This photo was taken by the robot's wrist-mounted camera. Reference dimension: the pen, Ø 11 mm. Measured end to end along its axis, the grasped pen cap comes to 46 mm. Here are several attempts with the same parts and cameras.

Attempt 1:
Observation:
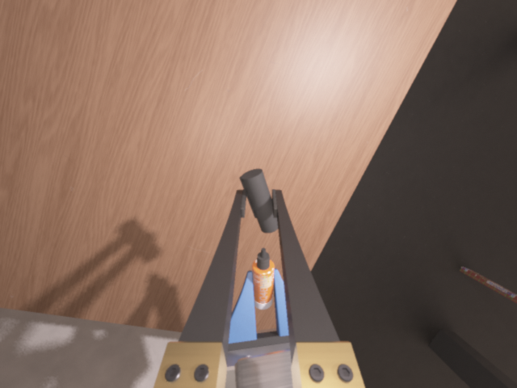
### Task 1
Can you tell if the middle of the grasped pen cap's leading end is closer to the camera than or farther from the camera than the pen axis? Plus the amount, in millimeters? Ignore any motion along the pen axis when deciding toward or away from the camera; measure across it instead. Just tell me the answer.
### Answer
Farther, 5 mm
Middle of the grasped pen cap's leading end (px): [270, 227]
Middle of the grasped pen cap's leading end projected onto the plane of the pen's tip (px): [269, 245]

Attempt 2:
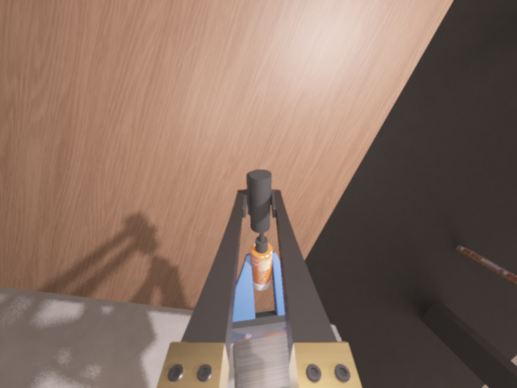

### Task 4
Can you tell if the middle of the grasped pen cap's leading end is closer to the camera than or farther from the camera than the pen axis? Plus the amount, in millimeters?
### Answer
Farther, 2 mm

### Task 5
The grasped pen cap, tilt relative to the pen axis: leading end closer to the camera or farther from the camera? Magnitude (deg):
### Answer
0.0 degrees
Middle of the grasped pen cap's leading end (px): [260, 226]
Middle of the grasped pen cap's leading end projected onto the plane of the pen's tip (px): [260, 231]

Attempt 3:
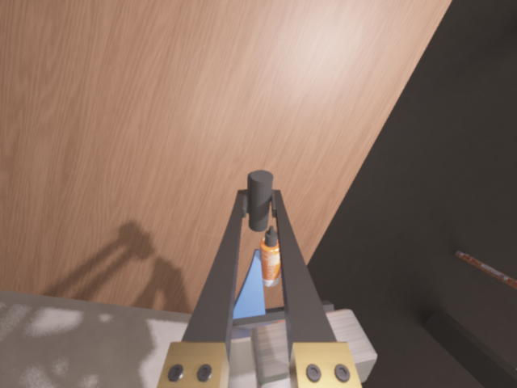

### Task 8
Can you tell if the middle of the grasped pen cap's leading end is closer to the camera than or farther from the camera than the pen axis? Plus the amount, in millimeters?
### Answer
0 mm

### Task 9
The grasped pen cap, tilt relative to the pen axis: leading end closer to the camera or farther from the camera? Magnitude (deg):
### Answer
Farther, 6.5 degrees
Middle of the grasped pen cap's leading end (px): [258, 225]
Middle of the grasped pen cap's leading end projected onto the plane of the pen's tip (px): [258, 226]

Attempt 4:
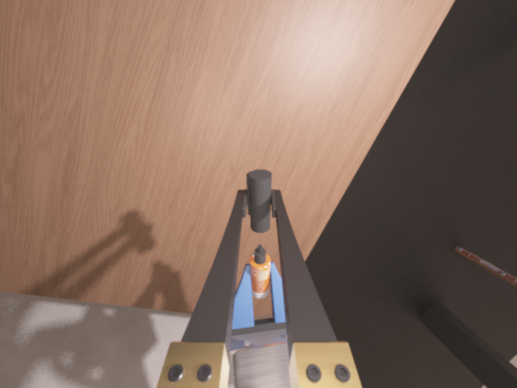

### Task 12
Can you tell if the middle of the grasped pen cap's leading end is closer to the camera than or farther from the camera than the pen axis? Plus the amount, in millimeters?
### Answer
0 mm

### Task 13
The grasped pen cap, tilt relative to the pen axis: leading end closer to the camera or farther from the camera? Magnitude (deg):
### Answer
0.0 degrees
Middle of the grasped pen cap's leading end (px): [260, 226]
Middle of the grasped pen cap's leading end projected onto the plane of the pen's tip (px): [260, 245]

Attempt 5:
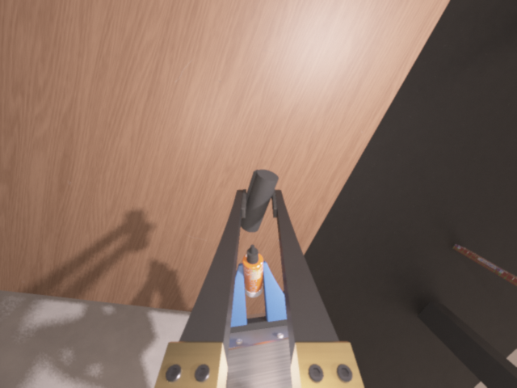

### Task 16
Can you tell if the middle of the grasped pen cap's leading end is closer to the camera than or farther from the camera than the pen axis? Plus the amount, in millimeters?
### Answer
Closer, 2 mm

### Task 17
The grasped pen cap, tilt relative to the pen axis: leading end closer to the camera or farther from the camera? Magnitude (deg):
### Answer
Closer, 0.6 degrees
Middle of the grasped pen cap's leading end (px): [249, 225]
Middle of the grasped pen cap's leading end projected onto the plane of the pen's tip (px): [250, 247]

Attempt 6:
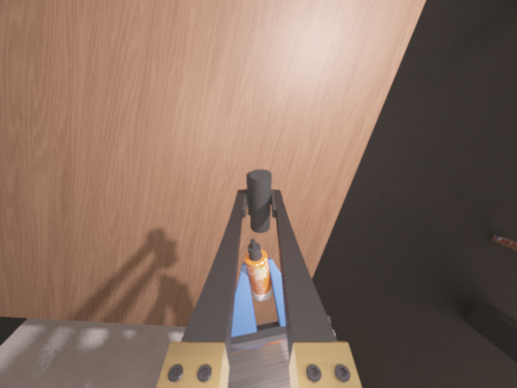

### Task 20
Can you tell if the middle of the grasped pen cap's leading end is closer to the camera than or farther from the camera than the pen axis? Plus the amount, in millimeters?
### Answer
Farther, 8 mm

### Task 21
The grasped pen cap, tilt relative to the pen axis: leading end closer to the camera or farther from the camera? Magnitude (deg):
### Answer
Farther, 3.9 degrees
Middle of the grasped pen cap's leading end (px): [260, 226]
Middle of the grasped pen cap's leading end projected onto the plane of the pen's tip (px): [260, 231]

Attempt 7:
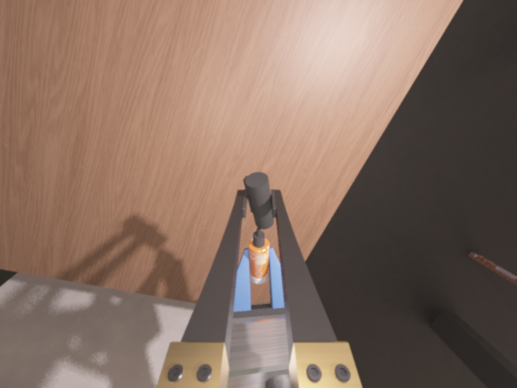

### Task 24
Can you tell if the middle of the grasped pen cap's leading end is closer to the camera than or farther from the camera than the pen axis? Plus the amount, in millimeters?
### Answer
0 mm

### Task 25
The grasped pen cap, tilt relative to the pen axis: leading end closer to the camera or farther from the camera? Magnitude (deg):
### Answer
Farther, 13.3 degrees
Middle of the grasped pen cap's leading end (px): [264, 221]
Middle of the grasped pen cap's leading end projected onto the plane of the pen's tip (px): [264, 228]
